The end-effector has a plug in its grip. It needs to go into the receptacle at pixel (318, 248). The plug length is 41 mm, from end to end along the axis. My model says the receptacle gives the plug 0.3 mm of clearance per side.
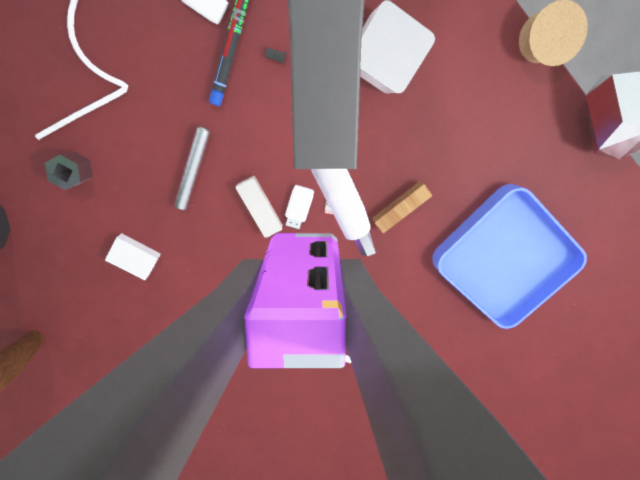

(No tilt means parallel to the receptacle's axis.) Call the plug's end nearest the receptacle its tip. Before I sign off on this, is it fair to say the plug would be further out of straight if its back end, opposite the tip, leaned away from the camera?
No
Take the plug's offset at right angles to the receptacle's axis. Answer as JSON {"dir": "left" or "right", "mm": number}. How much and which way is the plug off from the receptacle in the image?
{"dir": "right", "mm": 16}
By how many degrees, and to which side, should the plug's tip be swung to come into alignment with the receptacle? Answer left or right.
24 degrees, left
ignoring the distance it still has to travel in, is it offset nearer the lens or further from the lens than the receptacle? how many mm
nearer the lens, 3 mm
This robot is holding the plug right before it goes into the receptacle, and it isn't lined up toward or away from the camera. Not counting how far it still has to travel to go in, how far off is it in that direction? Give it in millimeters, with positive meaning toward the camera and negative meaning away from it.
+3 mm
